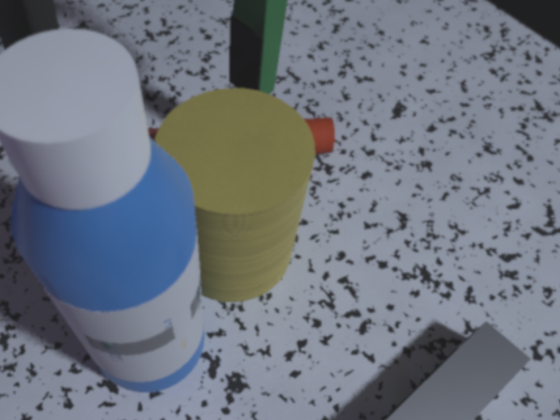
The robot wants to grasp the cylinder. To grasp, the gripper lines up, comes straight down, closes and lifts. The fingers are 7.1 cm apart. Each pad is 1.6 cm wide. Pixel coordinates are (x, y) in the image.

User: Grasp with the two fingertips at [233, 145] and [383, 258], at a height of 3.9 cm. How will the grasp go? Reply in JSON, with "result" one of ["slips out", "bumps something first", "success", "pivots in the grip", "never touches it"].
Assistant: {"result": "bumps something first"}
